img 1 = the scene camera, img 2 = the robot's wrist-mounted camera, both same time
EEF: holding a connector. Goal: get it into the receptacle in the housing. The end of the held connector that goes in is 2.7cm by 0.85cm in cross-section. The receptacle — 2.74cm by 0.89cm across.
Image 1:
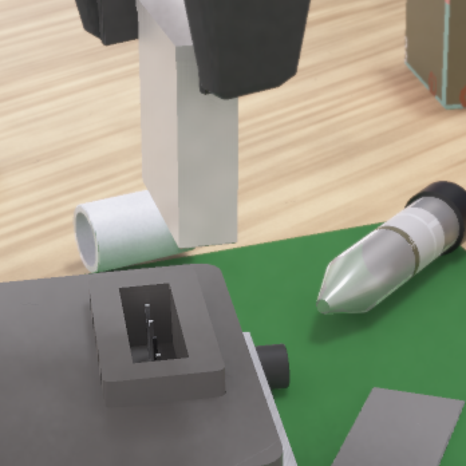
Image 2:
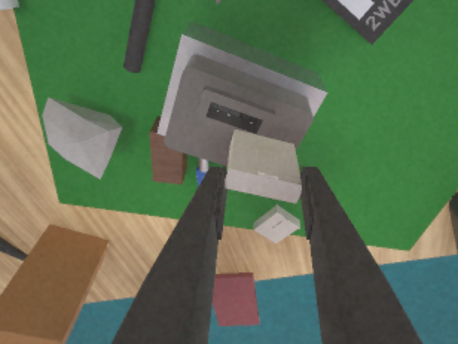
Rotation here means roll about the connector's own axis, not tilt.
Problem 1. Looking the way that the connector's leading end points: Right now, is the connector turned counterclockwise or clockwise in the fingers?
clockwise
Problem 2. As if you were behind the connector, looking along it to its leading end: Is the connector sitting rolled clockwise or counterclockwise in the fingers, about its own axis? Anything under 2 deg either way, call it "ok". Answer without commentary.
clockwise
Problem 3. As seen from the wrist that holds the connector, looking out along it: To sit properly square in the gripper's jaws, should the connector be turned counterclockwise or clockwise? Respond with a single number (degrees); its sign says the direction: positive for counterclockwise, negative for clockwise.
17
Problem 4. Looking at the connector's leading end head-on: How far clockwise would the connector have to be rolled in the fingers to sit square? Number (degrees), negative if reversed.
17
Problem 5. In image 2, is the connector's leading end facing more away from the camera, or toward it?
away
